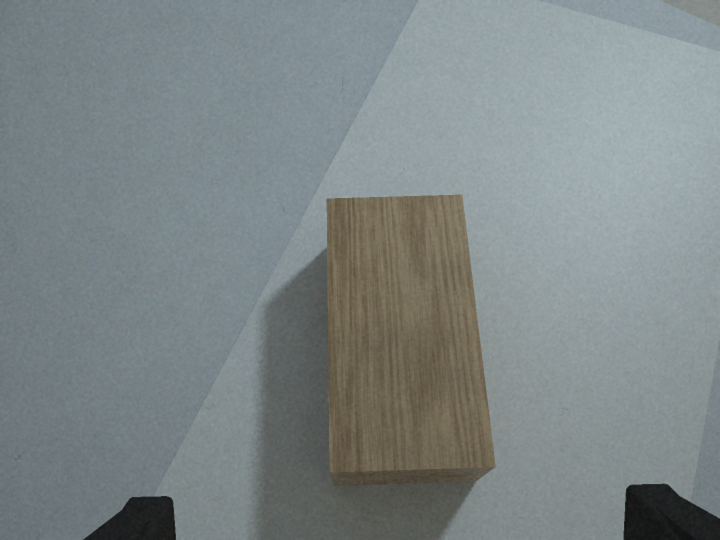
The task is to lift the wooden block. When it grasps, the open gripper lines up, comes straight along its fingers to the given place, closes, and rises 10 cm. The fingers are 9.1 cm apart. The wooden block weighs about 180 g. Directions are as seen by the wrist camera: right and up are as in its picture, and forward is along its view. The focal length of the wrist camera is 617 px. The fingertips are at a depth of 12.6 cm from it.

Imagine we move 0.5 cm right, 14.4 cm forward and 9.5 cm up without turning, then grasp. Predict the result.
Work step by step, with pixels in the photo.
Open fingertips: [287, 176] and [495, 171]
Their height above the table: 5.3 cm
Way in: clear.
Between the pads: nothing. They close 1.1 cm to the side of it.
Answer: The fingers miss it, and close on air.

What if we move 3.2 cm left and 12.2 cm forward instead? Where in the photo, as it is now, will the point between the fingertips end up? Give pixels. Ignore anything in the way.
[299, 400]

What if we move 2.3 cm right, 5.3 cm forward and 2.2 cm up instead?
[467, 376]

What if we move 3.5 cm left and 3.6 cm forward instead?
[258, 470]

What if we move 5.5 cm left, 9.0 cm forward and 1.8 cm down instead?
[224, 471]
